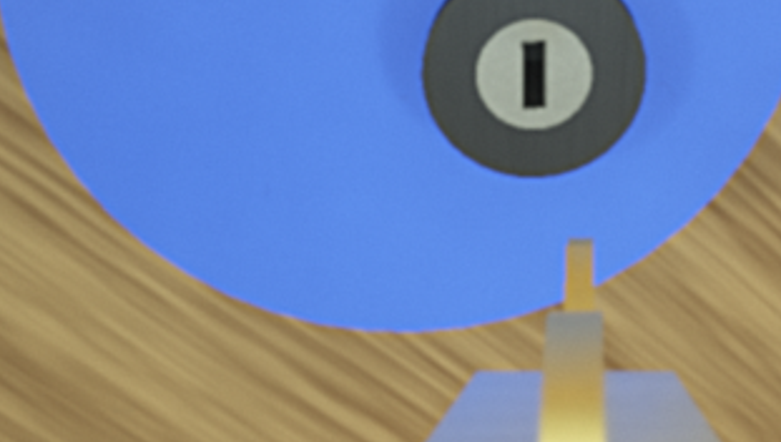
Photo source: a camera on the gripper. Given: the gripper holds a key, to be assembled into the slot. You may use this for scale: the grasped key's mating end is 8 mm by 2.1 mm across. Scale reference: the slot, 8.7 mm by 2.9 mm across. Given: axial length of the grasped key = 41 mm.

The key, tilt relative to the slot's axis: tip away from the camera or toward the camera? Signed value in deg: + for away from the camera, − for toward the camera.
0.4
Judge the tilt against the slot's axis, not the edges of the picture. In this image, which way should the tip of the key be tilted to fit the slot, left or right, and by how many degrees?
Left, 3.6 degrees
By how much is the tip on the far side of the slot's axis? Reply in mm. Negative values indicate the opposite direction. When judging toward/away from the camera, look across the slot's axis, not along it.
2.4
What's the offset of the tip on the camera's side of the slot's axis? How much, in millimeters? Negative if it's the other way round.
-2.4
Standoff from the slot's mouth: 44.5 mm
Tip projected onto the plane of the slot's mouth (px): (561, 91)
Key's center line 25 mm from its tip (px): (577, 422)
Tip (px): (580, 249)
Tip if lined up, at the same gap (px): (540, 227)
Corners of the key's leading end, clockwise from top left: (567, 237), (593, 236), (593, 262), (568, 262)
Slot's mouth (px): (534, 74)
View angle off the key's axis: 26.0°
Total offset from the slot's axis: 4.0 mm
